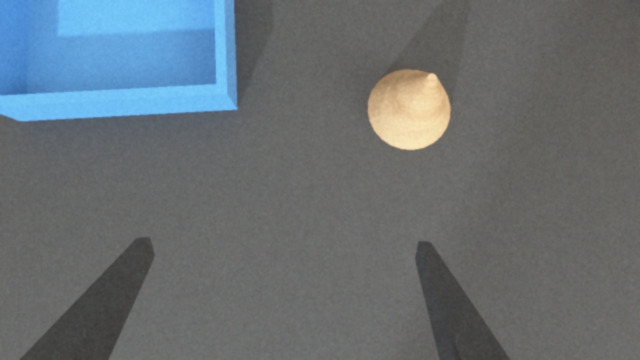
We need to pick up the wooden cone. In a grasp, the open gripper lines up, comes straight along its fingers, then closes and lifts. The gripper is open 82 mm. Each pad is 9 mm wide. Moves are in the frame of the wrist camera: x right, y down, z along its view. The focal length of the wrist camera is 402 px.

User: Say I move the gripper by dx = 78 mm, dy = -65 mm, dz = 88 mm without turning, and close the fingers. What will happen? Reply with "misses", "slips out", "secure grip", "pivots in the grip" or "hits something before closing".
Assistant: secure grip
